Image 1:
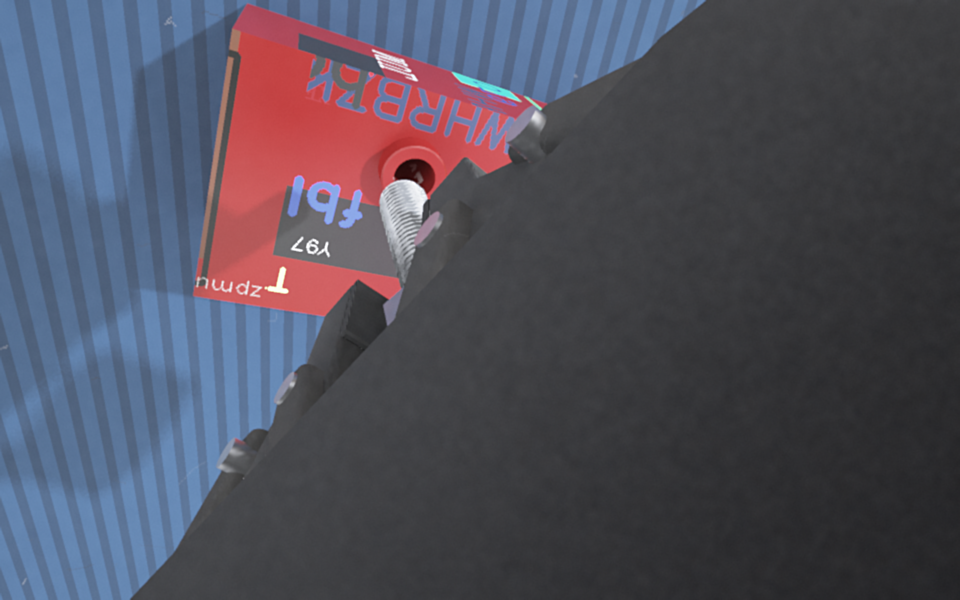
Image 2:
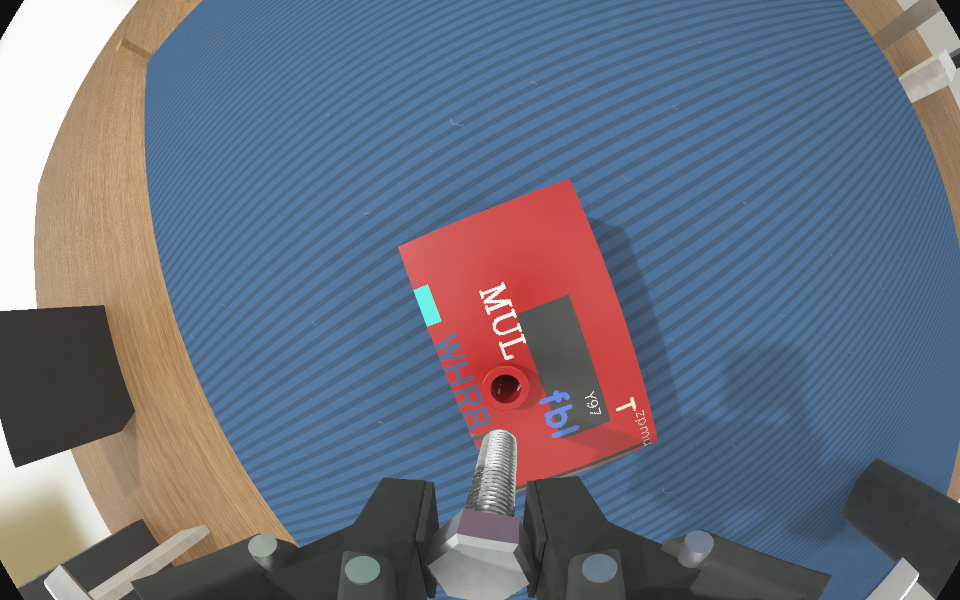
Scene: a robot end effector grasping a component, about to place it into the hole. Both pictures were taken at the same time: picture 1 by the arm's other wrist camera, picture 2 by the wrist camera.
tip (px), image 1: [402, 201]
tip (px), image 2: [499, 444]
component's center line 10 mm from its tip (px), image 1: [410, 222]
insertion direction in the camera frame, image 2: [0.12, -0.03, 0.99]
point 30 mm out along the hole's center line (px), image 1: [436, 231]

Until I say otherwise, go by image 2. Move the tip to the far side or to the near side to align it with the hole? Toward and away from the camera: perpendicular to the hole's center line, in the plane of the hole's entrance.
near side

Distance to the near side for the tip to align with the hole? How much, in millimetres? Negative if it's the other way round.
8
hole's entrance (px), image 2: [505, 389]

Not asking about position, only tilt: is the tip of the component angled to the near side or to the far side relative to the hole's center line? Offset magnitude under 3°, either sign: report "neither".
neither
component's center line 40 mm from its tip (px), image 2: [485, 538]
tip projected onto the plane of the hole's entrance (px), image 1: [387, 158]
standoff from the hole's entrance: 26 mm
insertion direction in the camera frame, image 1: [-0.24, -0.53, 0.81]
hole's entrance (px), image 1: [414, 178]
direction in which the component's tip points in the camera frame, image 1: [-0.24, -0.53, 0.81]
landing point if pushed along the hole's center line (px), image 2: [504, 411]
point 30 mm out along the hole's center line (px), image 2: [500, 421]

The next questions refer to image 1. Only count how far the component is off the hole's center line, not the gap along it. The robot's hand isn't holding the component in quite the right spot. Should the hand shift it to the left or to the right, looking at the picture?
It should shift it to the right.

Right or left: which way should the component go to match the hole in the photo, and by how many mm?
Right, 4 mm
